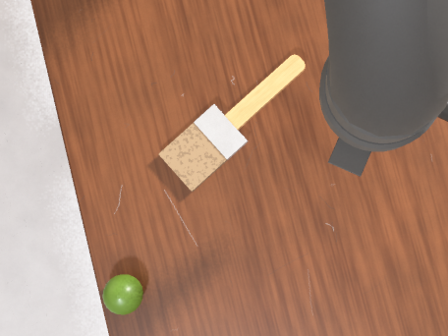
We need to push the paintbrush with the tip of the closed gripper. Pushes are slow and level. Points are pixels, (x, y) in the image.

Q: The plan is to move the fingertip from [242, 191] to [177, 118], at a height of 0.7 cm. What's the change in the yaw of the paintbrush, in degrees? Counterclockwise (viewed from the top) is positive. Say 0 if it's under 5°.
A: -43
